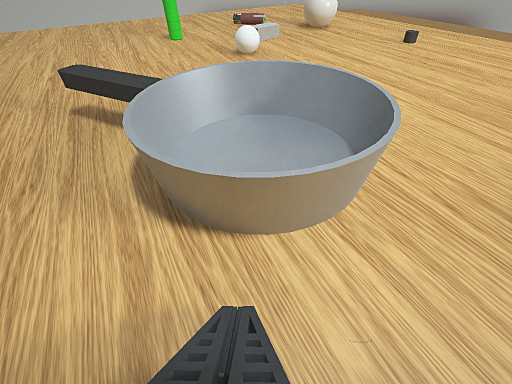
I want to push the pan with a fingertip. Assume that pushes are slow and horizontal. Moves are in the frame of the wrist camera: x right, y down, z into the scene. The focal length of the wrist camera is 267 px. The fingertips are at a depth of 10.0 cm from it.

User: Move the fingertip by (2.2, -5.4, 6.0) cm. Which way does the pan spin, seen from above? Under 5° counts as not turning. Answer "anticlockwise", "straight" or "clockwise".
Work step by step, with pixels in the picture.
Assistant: The push goes from (238, 320) to (281, 182).
In the picture, it goes mostly up.
The center of mass is at (251, 138). Projected to the push's height, it's at (251, 145).
The push's line passes right of the center of mass.
Pushing up, right of the center of mass, turns it counterclockwise.
Answer: anticlockwise

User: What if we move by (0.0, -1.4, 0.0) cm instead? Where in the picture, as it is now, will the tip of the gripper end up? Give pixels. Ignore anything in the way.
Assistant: (238, 282)

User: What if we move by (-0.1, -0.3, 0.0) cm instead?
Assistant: (235, 312)

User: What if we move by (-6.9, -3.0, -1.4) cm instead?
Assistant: (19, 246)
